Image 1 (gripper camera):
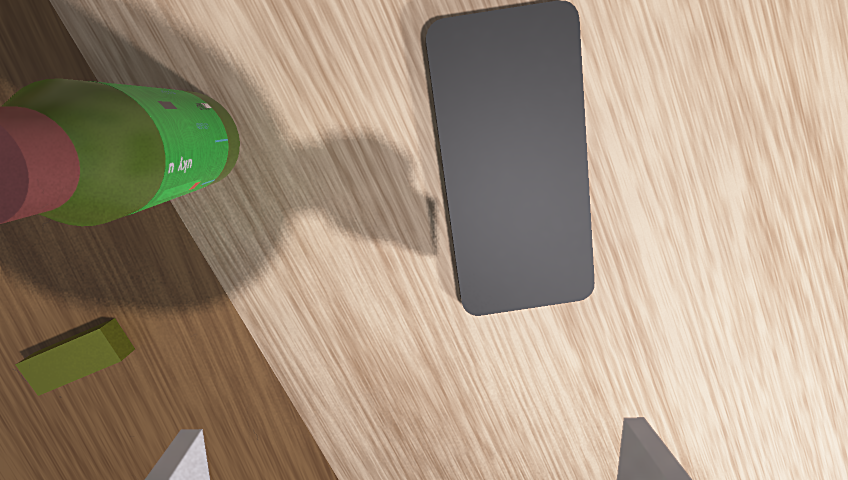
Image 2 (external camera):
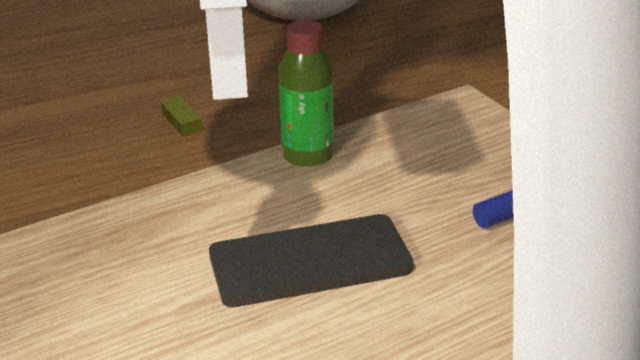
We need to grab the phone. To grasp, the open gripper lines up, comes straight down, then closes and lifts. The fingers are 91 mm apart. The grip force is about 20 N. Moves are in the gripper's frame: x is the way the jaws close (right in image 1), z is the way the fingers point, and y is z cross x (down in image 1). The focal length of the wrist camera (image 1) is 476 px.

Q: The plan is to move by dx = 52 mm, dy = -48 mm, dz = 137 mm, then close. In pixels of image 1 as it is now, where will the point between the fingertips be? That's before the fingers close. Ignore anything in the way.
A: [520, 172]

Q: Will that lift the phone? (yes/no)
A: yes

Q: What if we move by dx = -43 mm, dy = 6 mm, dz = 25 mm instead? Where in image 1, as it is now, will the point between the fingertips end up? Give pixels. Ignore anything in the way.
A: [260, 420]

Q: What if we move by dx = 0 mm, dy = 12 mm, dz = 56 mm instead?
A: [414, 376]

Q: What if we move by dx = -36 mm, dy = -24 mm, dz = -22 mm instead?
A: [197, 441]

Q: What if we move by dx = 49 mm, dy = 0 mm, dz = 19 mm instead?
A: [598, 407]

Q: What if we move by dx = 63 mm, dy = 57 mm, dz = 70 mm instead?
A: [573, 453]

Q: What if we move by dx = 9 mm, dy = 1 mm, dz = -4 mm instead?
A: [458, 479]
